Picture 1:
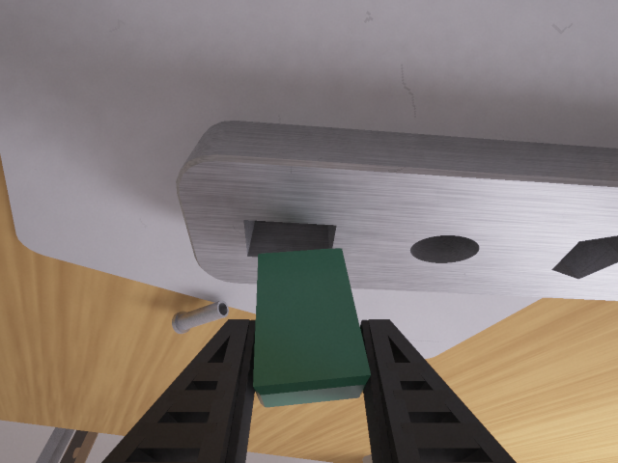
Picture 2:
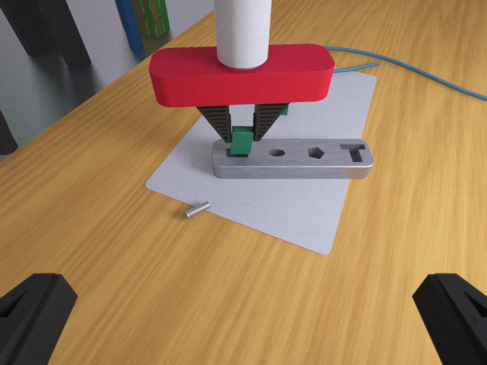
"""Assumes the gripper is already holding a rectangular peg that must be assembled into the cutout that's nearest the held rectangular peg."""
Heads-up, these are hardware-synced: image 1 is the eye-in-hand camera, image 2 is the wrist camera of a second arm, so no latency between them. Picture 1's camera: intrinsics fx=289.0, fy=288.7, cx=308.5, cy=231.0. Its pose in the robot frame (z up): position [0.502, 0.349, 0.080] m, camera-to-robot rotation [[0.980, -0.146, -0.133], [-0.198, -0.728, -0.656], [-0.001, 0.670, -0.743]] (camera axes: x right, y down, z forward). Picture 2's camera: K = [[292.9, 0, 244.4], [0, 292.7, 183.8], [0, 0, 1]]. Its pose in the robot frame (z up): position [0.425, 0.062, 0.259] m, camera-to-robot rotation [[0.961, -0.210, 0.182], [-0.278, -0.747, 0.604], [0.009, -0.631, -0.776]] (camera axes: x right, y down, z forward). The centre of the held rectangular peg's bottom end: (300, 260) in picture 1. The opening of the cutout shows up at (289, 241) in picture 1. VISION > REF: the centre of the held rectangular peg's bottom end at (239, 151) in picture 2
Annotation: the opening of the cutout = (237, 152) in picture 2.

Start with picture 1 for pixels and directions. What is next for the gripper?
Swing the rectangular peg's back end 6° left and 3° towards the camera, pivoting on its tip. Twist it 4° clockwise, as seen from its back end. Move the rectangular peg 3.3 mm left and 2.3 mm towards the camera. Then push it straight in.
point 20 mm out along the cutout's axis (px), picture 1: (285, 301)
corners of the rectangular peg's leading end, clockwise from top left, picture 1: (263, 253), (336, 248), (334, 267), (266, 272)
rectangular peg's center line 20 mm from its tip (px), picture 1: (306, 329)
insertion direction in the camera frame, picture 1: [0.00, -0.67, 0.74]
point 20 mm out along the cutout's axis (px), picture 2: (236, 139)
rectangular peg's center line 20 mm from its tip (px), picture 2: (241, 138)
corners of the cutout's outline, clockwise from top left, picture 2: (226, 148), (247, 148), (248, 157), (226, 157)
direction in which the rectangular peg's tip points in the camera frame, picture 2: [-0.11, 0.58, 0.81]
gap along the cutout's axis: 5.1 mm
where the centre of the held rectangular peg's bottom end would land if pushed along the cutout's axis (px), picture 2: (240, 154)
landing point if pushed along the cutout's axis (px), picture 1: (300, 247)

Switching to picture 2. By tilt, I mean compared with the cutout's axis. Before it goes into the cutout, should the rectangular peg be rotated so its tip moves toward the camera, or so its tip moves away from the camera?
It should be rotated so its tip moves toward the camera.

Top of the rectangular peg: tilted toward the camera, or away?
Toward
